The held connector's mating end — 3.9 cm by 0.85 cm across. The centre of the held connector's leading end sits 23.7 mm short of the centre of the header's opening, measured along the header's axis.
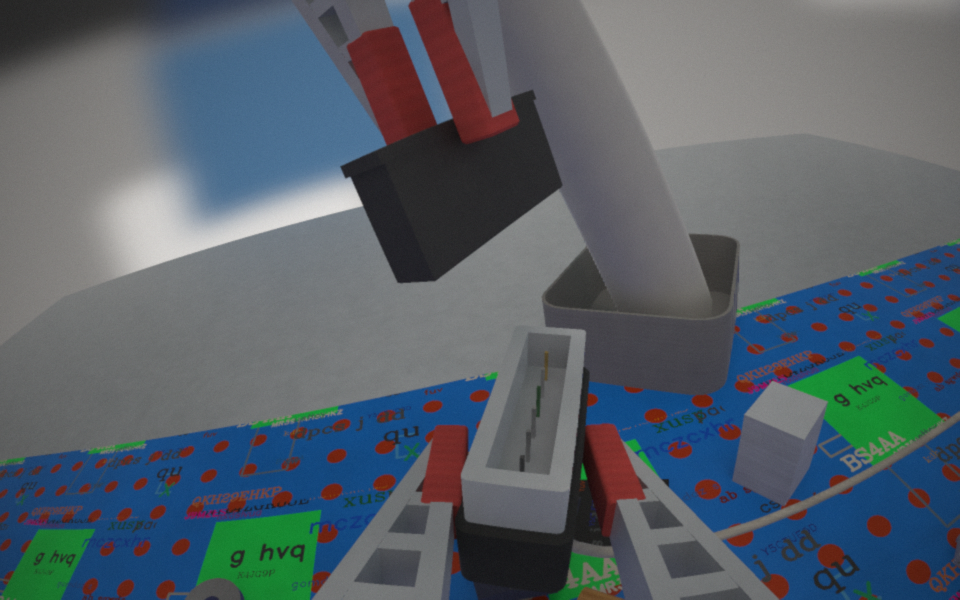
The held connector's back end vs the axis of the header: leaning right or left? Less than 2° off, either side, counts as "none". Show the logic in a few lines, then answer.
Leading end at (491, 228)
10 mm back along its center line: (470, 174)
If it were straight, that would be at (489, 171)
The difference has a component of 19.0 px left
At about 5.99 px/mm, that's 19.0 / 5.99 = 3.2 mm
Its back end leans asin(3.2 / 10) = 19° that way, so its leading end points right
Answer: Left
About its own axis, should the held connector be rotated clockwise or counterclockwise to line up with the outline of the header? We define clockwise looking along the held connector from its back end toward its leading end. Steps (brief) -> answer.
Across its leading end, its midline runs from (473, 231) to (510, 225)
Matched to the header, that would run from (468, 235) to (514, 221)
So it's rolled about 25° clockwise
Answer: Counterclockwise
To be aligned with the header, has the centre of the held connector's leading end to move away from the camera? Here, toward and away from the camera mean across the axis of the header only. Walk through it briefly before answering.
Leading end at (491, 228), header at (536, 389)
Gap along the axis ≈ 23.7 mm
Pushed straight in, it lands at (494, 347)
Its miss has a component of 41.9 px away from the camera
Scale that way ≈ 2.99 px/mm
Offset = 41.9 / 2.99 = 14.0 mm
Answer: No
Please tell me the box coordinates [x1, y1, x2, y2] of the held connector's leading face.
[398, 186, 563, 284]
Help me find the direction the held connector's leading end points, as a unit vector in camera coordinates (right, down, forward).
[0.35, 0.86, 0.37]
